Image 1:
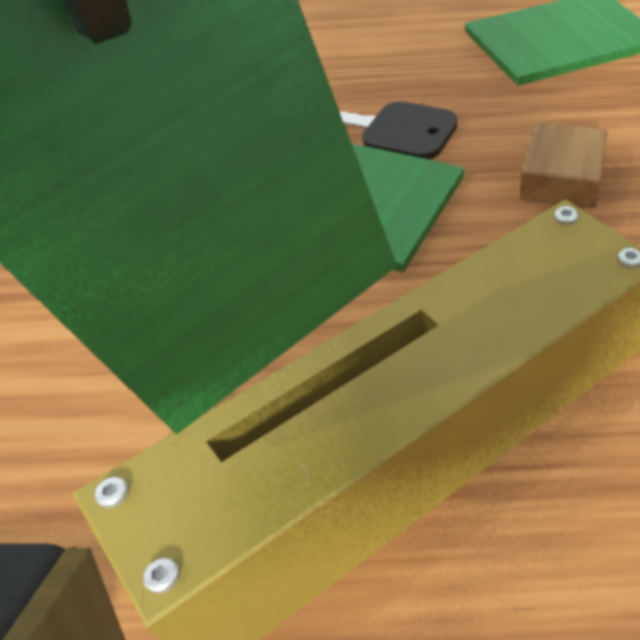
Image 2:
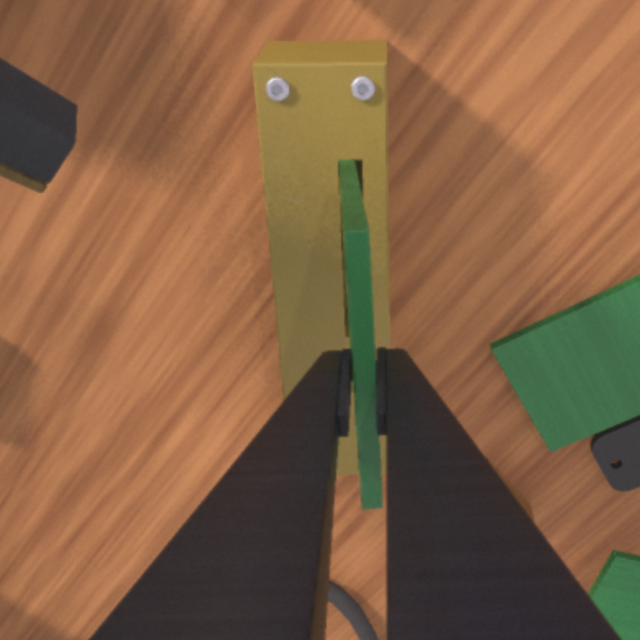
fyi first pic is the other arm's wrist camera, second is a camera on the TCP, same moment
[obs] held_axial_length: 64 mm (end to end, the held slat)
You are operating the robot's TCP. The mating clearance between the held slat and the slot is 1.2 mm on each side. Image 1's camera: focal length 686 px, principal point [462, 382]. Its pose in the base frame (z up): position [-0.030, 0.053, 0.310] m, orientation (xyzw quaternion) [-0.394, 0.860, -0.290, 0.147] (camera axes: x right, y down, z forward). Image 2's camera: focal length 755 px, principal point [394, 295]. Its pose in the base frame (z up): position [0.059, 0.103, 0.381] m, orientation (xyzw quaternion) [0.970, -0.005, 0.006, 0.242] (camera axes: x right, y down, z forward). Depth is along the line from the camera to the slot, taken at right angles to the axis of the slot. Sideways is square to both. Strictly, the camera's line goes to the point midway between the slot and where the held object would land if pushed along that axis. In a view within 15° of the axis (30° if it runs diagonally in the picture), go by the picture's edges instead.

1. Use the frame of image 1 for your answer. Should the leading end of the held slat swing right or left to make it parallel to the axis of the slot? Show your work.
Leading end at [288, 341]
50 mm back along its center line: [115, 69]
If it were straight, that would be at [189, 52]
The difference has a component of 76.9 px left
At about 9.18 px/mm, that's 76.9 / 9.18 = 8.4 mm
Its rear end leans asin(8.4 / 50) = 10° that way, so its leading end points right
So: Left

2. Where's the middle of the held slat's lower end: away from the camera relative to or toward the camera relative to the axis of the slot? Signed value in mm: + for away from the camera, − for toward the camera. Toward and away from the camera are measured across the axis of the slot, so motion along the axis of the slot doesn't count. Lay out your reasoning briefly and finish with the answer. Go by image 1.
Image 1: leading end at [288, 341], slot at [329, 379]
Image 2: leading end at [351, 260], slot at [353, 253]
Let g be the gap along the axis, d the offset away from image 1's camera, and s the offset to the right in image 1
s ≈ -5.0 mm
In image 1 it looks 8.2 mm out along the axis: 0.64 g + 0.77 d + 0.02 s = 8.2
In image 2 it looks -0.2 mm across the axis (right is positive): 0.97 d - 0.23 s = -0.2
Solving: g = 14.6 mm, d = -1.4 mm
So: -1.4

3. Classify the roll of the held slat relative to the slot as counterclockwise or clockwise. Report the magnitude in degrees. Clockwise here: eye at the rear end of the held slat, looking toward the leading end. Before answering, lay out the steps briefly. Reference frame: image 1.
Across its leading end, its midline runs from [172, 429] to [391, 262]
Matched to the slot, that would run from [171, 427] to [393, 264]
So it's rolled about 1° counterclockwise
So: 1° counterclockwise

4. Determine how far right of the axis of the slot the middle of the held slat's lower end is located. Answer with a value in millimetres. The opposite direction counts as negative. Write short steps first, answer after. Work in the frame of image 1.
Leading end at [288, 341], slot at [329, 379]
Gap along the axis ≈ 14.6 mm
Pushed straight in, it lands at [305, 392]
Its miss has a component of 26.8 px left
Scale that way ≈ 5.38 px/mm
Offset = 26.8 / 5.38 = 5.0 mm
So: -5.0

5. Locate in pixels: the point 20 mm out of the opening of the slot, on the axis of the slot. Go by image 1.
[308, 306]

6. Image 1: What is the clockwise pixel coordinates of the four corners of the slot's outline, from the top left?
[205, 441], [421, 309], [439, 325], [221, 462]

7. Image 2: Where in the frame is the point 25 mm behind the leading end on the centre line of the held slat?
[355, 295]

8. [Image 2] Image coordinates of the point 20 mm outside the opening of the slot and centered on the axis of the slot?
[350, 290]

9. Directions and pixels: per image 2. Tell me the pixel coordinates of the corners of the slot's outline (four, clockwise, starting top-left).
[337, 159], [362, 159], [367, 336], [345, 337]

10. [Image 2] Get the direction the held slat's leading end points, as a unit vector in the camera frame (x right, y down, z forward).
[-0.09, -0.33, 0.94]

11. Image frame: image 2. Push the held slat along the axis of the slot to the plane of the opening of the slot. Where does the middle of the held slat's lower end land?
[354, 235]
